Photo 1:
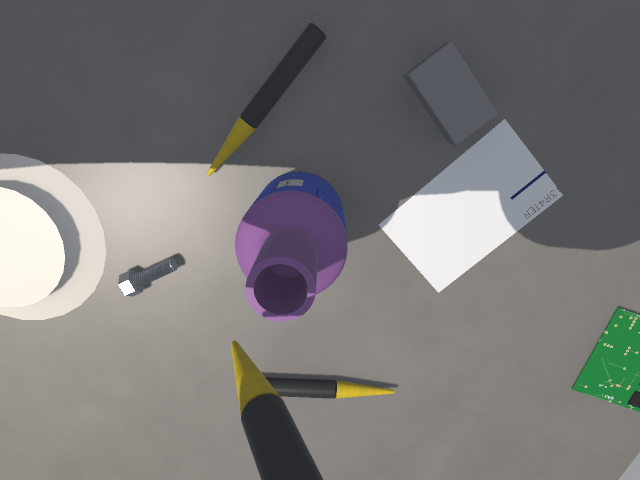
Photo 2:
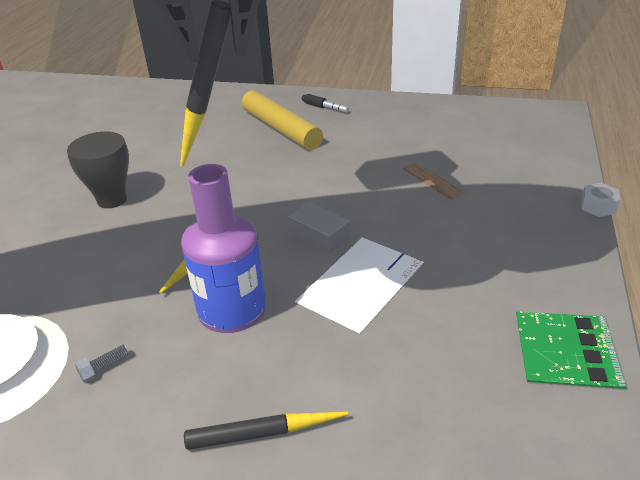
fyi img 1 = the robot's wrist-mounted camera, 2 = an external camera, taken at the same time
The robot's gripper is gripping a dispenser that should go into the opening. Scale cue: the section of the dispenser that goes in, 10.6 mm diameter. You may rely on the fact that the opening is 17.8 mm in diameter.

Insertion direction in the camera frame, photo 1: [0.00, -0.27, 0.96]
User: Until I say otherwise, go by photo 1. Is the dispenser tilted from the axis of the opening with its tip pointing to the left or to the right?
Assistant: Left
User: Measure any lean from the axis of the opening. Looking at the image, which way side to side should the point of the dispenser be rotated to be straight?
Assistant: Right
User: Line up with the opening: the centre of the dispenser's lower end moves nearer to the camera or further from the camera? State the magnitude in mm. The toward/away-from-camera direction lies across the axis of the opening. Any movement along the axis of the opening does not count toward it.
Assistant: 15.1 mm nearer
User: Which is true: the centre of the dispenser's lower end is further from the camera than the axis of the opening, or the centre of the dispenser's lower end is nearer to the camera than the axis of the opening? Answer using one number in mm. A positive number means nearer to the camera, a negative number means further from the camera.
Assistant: -15.1
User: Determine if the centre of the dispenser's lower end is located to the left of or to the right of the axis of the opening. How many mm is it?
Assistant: 8.5 mm left
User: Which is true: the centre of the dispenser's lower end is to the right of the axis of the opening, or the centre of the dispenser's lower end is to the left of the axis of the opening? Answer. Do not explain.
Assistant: Left
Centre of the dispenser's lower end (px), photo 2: (182, 165)
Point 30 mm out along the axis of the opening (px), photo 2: (199, 128)
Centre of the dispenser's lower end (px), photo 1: (234, 343)
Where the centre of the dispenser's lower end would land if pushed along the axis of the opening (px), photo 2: (186, 188)
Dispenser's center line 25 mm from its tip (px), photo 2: (191, 126)
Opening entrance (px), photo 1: (280, 289)
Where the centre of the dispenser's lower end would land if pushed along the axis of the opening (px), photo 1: (242, 321)
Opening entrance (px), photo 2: (207, 174)
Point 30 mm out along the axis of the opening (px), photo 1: (269, 332)
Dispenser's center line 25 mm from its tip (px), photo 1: (253, 388)
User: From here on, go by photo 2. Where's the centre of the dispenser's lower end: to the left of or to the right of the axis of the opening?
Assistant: Left
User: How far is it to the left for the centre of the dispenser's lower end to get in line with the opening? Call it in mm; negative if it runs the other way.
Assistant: -13.4
